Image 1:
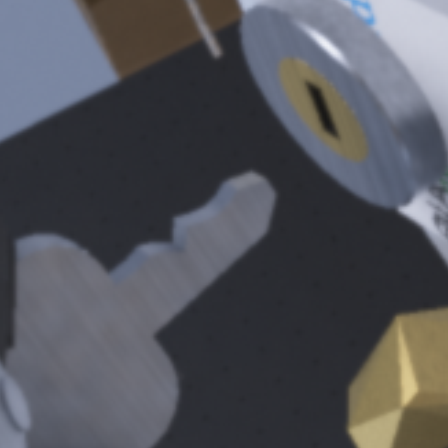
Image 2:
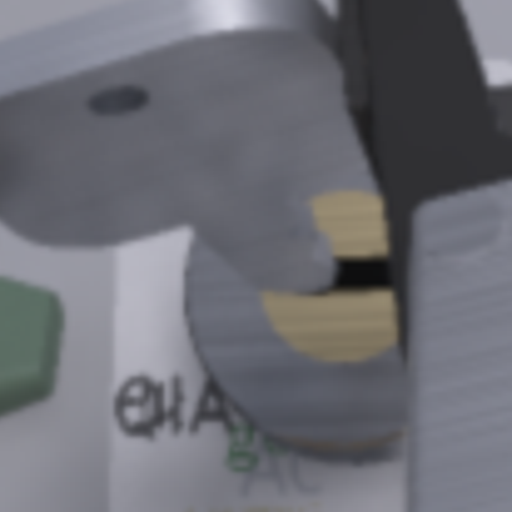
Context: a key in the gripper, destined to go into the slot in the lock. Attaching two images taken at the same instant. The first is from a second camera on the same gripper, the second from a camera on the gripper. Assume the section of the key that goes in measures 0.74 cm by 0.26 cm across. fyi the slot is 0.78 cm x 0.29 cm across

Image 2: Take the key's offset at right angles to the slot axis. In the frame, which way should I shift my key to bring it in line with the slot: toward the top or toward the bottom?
top
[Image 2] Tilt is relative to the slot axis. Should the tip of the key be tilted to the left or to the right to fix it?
The tip should be tilted to the left.
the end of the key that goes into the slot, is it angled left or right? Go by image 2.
right
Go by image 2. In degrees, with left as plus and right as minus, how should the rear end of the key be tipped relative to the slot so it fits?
-4.8°
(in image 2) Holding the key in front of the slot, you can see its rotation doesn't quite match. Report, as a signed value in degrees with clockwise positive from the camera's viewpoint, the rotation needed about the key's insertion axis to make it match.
+10.6 degrees
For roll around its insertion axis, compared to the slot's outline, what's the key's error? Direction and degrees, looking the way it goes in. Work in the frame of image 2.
Counterclockwise 10.6°
